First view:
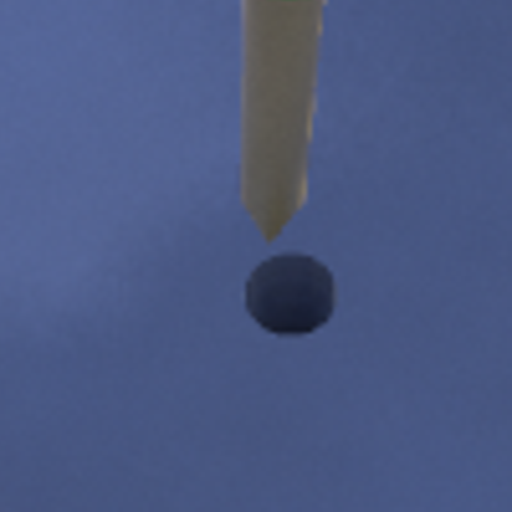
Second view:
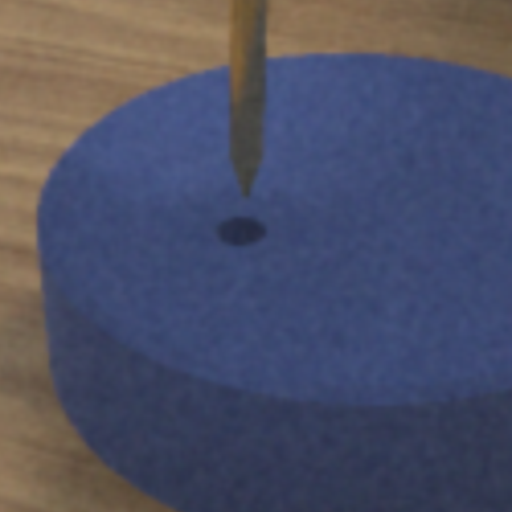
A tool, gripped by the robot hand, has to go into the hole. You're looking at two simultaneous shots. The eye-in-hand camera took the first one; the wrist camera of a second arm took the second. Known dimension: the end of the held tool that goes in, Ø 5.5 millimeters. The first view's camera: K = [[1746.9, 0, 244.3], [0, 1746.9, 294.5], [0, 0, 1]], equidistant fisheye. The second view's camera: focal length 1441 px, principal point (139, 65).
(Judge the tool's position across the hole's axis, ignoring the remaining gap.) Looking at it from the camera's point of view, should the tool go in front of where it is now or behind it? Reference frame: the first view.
front
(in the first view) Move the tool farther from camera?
No
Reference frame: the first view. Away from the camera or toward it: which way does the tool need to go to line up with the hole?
toward
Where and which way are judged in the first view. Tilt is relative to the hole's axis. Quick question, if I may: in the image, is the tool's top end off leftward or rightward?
It is off 3° rightward.
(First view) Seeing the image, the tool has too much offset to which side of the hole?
The left
